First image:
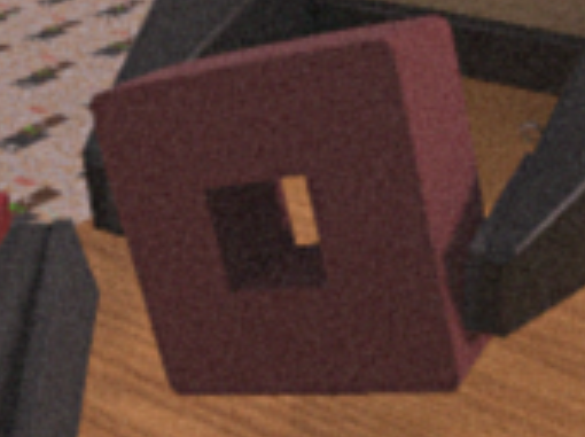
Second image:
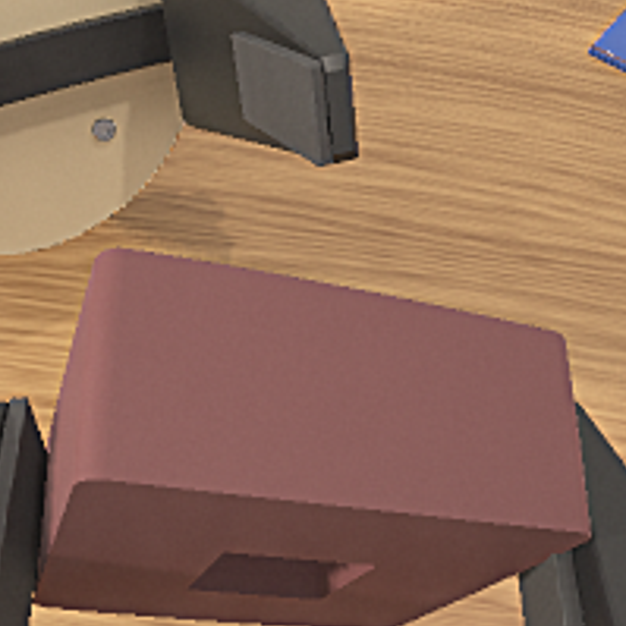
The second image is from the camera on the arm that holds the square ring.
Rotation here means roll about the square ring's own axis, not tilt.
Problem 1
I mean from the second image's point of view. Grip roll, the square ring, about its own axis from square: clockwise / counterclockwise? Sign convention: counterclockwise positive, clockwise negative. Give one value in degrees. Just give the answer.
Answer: -19

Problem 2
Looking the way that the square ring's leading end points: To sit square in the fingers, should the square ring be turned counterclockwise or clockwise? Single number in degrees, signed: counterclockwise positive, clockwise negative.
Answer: 19

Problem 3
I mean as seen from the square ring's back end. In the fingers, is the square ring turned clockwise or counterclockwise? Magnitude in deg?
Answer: 19° clockwise

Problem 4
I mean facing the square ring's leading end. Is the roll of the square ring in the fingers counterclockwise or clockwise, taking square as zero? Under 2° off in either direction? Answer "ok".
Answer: Counterclockwise
